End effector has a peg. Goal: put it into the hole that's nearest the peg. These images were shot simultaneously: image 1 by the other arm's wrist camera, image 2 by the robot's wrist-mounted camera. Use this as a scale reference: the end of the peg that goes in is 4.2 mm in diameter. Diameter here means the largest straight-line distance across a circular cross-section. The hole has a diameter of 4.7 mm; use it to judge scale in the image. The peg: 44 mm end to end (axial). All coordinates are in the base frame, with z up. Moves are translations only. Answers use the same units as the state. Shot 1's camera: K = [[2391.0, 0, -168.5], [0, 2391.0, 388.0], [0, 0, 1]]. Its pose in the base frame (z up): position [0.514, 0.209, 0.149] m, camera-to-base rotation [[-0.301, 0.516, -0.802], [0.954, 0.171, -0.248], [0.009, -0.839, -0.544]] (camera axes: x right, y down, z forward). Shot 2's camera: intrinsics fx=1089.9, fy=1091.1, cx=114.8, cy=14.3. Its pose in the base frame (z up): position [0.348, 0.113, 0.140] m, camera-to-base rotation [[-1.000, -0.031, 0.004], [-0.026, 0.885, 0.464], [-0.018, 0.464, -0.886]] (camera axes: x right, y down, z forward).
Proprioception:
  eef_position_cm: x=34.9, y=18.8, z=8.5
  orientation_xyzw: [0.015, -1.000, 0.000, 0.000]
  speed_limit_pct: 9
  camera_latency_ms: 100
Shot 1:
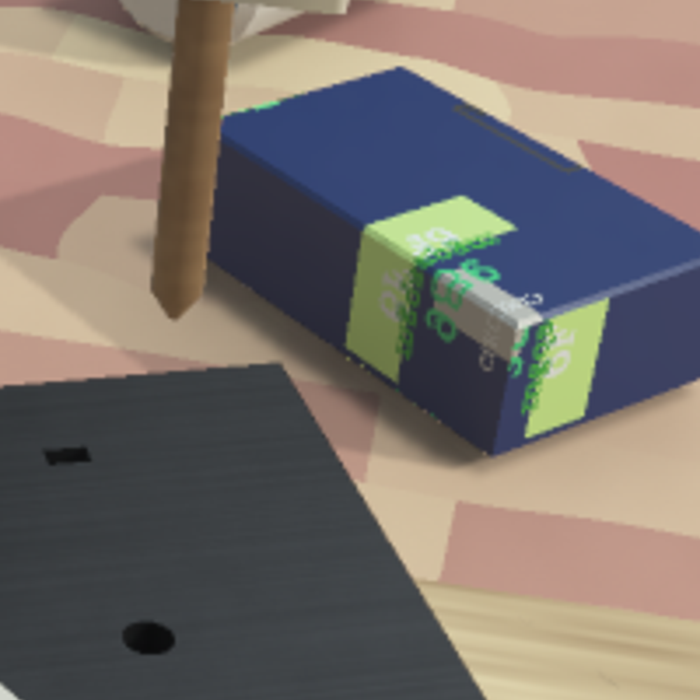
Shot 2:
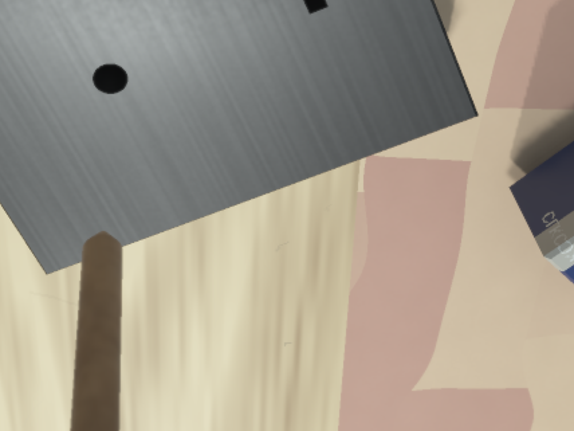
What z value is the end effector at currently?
8.5
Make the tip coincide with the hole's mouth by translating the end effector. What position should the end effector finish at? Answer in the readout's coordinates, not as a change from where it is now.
x=34.9, y=18.9, z=5.2
